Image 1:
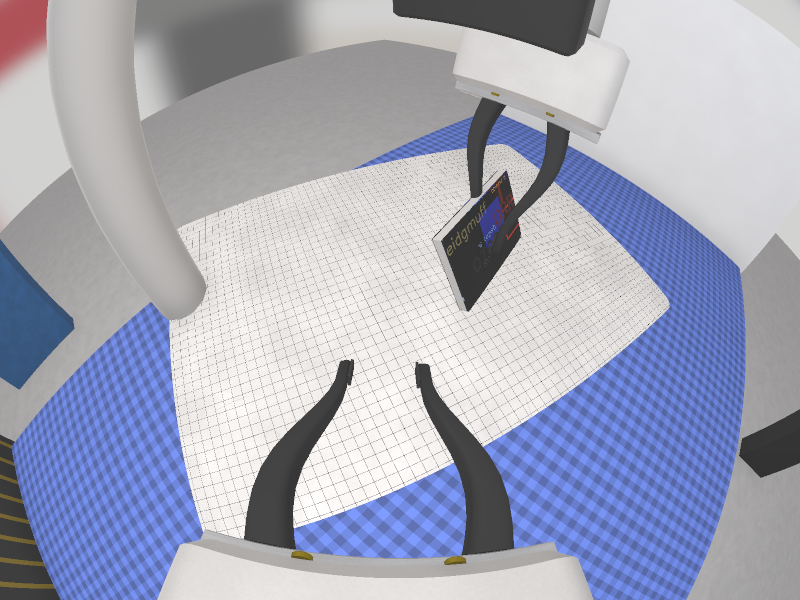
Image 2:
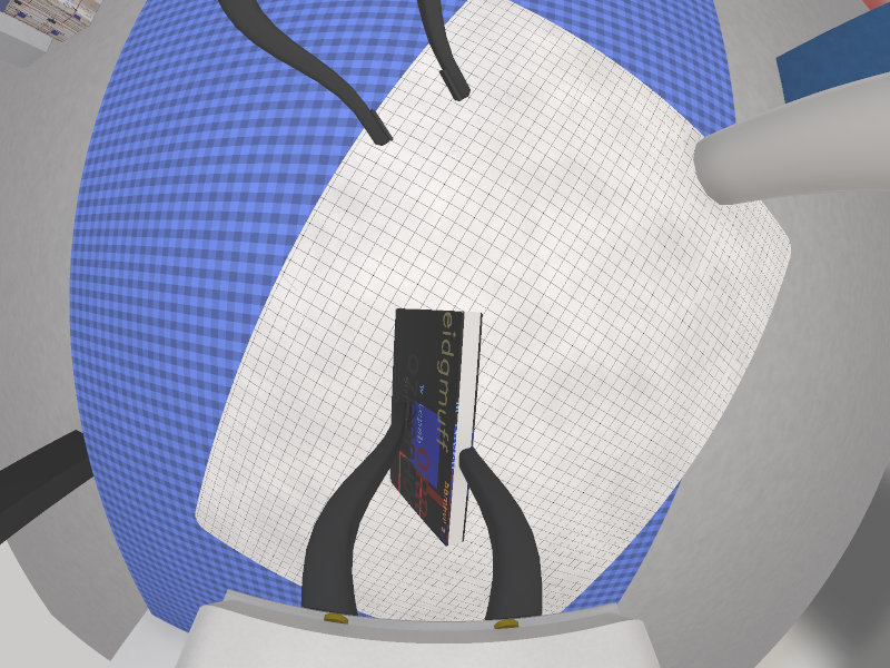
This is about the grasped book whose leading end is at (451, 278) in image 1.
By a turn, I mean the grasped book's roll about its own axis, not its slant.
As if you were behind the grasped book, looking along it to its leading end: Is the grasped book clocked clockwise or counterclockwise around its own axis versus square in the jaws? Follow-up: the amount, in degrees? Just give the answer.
clockwise, 26°
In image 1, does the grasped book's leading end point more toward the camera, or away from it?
toward
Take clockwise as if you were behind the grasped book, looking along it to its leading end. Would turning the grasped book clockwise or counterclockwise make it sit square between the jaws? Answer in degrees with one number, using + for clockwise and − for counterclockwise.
-26
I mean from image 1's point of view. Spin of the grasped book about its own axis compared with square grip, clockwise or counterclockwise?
counterclockwise
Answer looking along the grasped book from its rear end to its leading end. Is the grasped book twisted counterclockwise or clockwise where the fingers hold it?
clockwise
